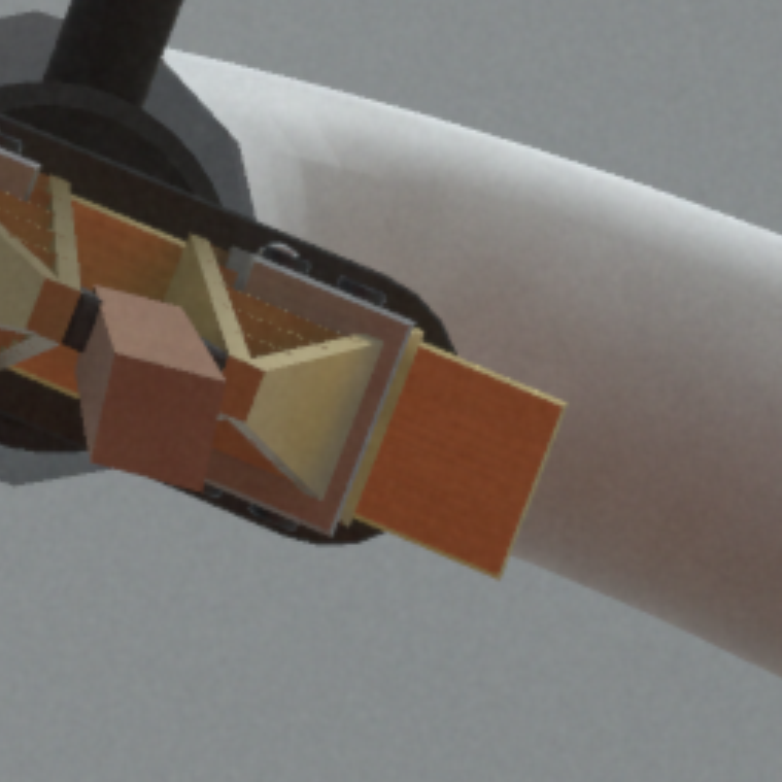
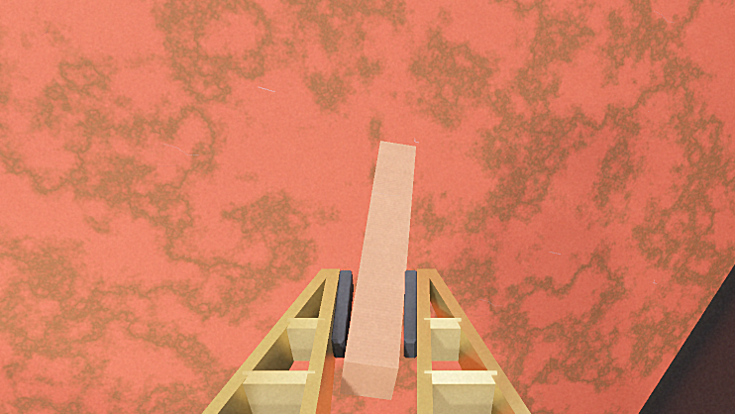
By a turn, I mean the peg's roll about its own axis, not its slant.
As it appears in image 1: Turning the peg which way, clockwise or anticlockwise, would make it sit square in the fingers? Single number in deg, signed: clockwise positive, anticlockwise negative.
9
